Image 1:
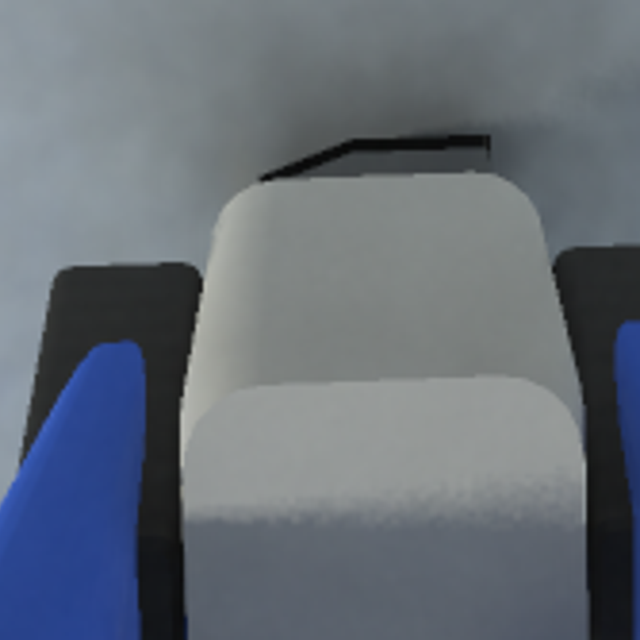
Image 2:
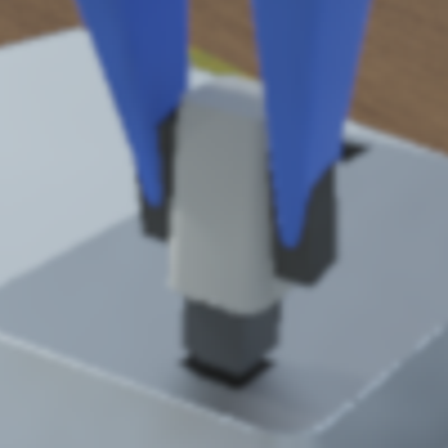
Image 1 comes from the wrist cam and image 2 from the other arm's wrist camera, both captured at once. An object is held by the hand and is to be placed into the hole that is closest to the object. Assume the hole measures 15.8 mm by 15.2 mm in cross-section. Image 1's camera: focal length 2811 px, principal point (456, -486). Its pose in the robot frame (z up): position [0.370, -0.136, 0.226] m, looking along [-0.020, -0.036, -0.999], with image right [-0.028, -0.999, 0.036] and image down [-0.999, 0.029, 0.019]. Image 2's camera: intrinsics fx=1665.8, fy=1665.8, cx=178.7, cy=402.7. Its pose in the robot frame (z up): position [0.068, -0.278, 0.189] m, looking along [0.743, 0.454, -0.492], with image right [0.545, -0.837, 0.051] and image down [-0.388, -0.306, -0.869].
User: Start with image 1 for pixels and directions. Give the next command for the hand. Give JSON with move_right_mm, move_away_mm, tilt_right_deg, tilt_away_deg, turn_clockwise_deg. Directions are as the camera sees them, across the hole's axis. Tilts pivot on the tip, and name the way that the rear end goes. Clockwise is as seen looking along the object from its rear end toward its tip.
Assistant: {"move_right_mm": 0.0, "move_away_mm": 0.3, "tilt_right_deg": 0, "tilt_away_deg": 0, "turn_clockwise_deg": 0}
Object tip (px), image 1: (377, 259)
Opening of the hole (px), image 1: (377, 251)
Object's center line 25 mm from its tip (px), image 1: (381, 382)
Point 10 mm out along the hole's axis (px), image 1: (378, 294)
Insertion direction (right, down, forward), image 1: [-0.04, -0.02, 1.00]
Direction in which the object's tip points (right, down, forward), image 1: [-0.04, -0.02, 1.00]
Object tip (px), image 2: (226, 349)
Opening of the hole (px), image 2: (224, 364)
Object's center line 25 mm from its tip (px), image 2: (235, 231)
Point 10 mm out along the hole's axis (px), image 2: (228, 318)
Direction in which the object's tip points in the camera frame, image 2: [-0.05, 0.87, 0.49]
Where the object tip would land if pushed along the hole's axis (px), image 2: (225, 364)
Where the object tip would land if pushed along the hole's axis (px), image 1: (377, 246)
